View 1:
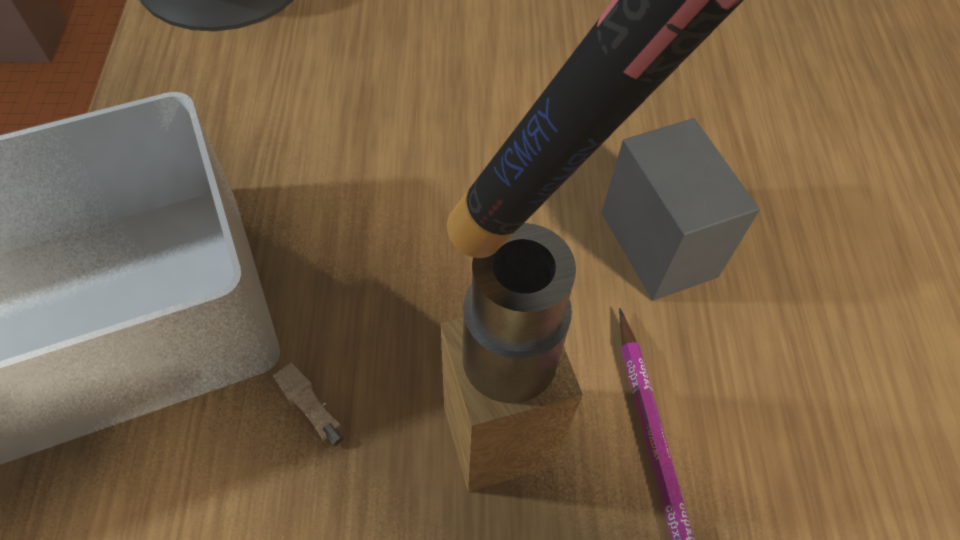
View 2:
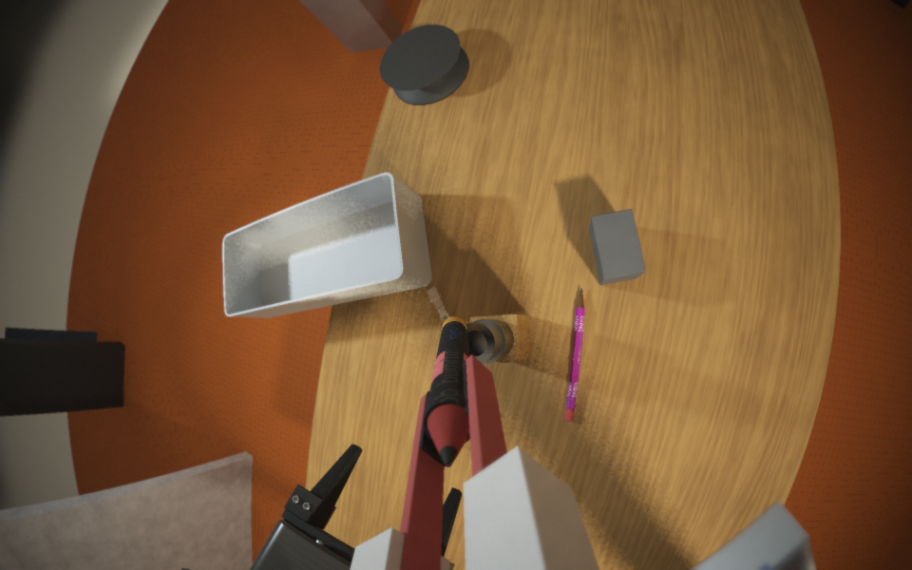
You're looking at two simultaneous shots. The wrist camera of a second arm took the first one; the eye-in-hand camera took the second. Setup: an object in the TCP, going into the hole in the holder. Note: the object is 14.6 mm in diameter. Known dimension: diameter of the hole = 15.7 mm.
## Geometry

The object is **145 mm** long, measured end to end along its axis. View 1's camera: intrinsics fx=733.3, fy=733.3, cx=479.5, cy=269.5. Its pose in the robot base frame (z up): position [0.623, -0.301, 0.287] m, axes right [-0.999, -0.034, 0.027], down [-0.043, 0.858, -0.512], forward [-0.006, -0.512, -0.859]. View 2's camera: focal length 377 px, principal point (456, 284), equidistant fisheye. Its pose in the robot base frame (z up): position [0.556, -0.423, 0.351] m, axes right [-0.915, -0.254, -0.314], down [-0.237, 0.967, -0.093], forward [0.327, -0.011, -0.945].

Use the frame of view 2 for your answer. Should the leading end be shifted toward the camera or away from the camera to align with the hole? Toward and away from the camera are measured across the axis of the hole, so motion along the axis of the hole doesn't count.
Toward

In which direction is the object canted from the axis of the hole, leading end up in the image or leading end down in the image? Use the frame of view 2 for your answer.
Up

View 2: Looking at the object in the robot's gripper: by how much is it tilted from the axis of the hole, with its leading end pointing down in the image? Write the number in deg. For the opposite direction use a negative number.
-14

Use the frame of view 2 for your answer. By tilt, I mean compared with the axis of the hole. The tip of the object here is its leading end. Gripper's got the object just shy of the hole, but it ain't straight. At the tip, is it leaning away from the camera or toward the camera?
Away

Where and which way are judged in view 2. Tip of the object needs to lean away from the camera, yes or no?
No

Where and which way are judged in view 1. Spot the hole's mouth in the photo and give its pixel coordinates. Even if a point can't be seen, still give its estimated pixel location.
(524, 265)

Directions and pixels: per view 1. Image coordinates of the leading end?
(473, 232)

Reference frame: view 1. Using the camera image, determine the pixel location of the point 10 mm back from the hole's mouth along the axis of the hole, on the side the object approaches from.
(527, 243)

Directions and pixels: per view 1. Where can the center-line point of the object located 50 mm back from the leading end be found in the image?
(569, 121)

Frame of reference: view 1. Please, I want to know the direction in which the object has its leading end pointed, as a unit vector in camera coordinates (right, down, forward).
[-0.37, 0.37, 0.85]

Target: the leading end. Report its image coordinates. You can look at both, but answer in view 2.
(454, 328)

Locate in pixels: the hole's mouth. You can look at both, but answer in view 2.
(474, 343)

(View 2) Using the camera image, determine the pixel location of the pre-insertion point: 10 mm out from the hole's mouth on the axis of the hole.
(469, 344)

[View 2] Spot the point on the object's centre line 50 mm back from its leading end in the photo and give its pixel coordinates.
(453, 351)

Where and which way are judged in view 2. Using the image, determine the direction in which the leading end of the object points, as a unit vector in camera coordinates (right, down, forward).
[0.01, -0.10, 0.99]

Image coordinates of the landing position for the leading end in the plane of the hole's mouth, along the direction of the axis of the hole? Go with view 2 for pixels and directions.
(457, 328)

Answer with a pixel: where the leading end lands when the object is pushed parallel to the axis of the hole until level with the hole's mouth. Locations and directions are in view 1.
(473, 242)
